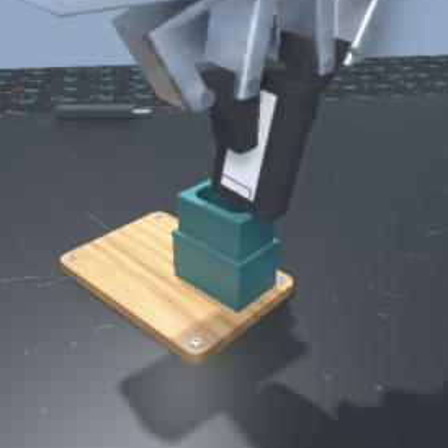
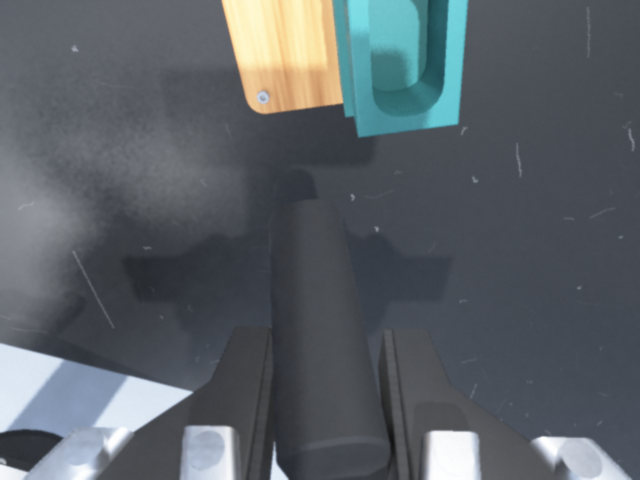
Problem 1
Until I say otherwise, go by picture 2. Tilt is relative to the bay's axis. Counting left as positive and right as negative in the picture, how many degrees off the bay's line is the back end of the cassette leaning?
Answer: -3°
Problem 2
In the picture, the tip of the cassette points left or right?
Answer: left
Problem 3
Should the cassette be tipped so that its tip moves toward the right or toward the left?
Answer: Its tip should move toward the right.
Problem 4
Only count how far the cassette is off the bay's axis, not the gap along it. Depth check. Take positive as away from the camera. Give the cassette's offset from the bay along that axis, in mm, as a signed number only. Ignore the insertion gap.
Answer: +28.8
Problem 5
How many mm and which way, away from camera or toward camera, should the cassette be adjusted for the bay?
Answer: 28.8 mm toward the camera.
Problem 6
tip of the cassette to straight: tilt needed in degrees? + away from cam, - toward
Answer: +8°
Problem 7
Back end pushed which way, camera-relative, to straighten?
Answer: Toward the camera.
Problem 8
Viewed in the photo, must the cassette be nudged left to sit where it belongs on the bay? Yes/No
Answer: No
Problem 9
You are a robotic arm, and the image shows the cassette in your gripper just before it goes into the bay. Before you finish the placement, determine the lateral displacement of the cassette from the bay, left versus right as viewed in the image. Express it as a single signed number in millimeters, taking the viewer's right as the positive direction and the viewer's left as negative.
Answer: -27.4 mm
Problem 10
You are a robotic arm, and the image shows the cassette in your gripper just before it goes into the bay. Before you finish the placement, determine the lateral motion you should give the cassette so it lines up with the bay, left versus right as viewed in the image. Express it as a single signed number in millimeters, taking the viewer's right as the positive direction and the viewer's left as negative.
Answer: +27.4 mm
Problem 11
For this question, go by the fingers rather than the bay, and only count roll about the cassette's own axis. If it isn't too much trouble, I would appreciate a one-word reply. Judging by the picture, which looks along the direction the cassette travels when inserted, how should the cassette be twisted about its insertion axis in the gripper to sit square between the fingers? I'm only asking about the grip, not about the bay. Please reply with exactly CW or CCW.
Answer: CW
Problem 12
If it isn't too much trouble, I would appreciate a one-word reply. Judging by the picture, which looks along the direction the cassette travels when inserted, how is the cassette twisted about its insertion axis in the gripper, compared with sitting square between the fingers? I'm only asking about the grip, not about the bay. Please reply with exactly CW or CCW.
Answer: CCW
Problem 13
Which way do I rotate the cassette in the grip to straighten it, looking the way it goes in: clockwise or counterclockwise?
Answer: clockwise
